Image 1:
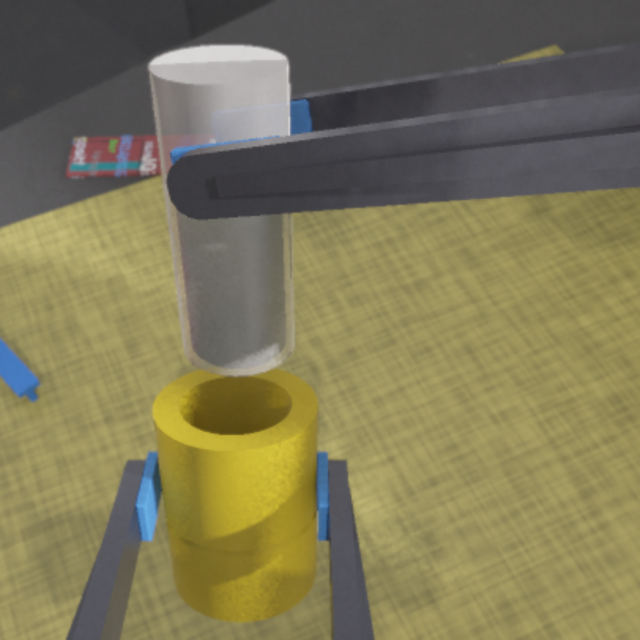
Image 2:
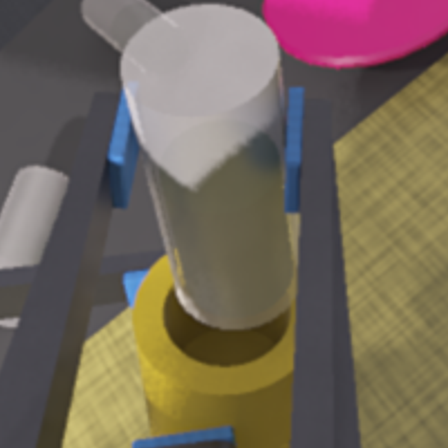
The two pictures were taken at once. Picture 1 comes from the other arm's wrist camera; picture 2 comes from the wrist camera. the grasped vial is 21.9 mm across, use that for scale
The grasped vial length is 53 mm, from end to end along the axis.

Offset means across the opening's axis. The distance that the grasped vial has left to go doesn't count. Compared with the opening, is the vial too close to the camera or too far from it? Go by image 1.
Too far
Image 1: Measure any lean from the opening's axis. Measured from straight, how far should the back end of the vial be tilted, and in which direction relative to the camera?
5°, away from the camera
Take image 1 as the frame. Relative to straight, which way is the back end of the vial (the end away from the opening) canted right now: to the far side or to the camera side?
Camera side
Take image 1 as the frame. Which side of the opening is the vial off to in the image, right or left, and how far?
Right, 1 mm
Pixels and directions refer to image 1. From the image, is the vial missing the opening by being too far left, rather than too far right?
No
